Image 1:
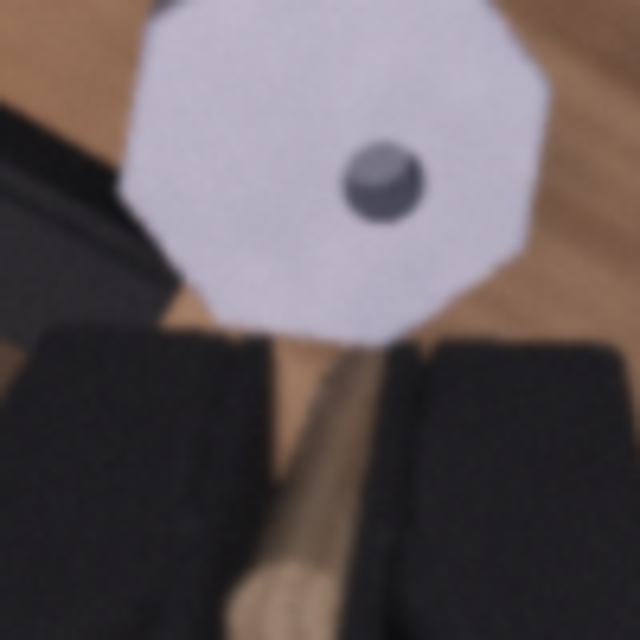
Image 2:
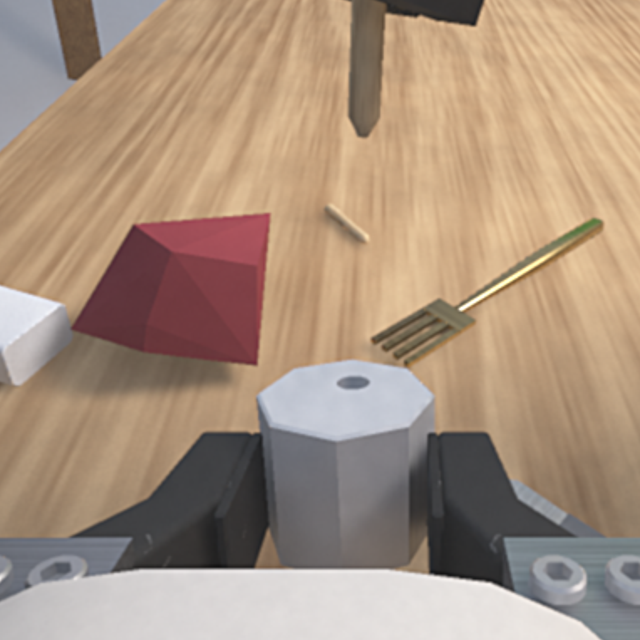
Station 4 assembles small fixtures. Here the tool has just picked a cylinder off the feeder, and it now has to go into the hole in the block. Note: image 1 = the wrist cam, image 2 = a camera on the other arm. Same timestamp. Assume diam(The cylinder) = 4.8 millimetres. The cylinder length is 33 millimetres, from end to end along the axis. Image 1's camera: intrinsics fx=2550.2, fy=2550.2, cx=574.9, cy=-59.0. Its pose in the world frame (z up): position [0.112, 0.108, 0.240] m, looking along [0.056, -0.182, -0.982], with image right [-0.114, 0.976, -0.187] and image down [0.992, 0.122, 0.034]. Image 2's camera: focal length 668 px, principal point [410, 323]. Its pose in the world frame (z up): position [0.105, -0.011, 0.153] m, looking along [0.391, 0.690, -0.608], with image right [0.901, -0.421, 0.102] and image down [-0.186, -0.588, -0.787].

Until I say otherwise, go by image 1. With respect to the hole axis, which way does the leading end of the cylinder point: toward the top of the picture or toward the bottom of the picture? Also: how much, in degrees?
0°
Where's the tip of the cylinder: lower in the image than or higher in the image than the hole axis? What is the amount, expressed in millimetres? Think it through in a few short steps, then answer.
Leading end at [370, 375], hole at [383, 183]
Gap along the axis ≈ 40.8 mm
Pushed straight in, it lands at [339, 204]
Its miss has a component of 20.0 px toward the bottom of the picture
Scale that way ≈ 14.66 px/mm
Offset = 20.0 / 14.66 = 1.4 mm
Answer: lower, 1.4 mm
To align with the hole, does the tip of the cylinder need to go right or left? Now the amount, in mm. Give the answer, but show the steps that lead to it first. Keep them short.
Leading end at [370, 375], hole at [383, 183]
Gap along the axis ≈ 40.8 mm
Pushed straight in, it lands at [339, 204]
Its miss has a component of 44.3 px left
Scale that way ≈ 14.96 px/mm
Offset = 44.3 / 14.96 = 3.0 mm
Answer: right, 3.0 mm
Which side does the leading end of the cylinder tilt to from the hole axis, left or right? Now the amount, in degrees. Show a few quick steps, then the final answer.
Leading end at [370, 375]
30 mm back along its center line: [302, 592]
If it were straight, that would be at [409, 588]
The difference has a component of 107.3 px left
At about 25.36 px/mm, that's 107.3 / 25.36 = 4.2 mm
Its tail end leans asin(4.2 / 30) = 8° that way, so its leading end points right
Answer: right, 8°
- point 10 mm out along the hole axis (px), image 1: [392, 215]
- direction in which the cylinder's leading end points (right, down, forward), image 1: [0.01, -0.12, 0.99]
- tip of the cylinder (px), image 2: [362, 136]
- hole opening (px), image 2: [353, 382]
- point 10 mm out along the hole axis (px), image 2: [351, 327]
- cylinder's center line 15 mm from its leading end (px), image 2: [367, 26]
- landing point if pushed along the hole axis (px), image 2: [368, 387]
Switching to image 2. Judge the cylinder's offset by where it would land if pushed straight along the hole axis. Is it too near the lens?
Yes
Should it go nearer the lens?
No
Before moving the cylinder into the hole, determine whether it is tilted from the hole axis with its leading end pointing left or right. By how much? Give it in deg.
left, 4°
